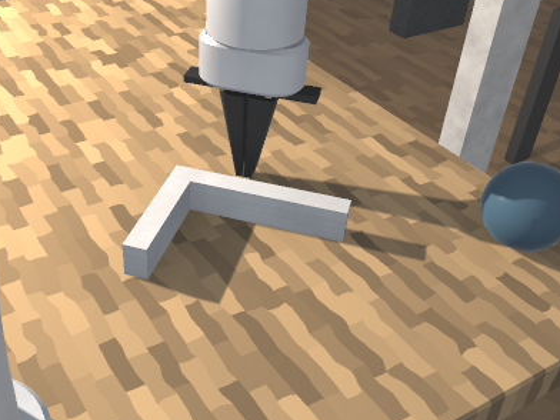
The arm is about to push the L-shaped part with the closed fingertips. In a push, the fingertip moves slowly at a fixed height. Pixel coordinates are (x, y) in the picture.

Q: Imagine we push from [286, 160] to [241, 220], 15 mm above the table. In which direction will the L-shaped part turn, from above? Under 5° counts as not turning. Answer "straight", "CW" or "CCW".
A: CW
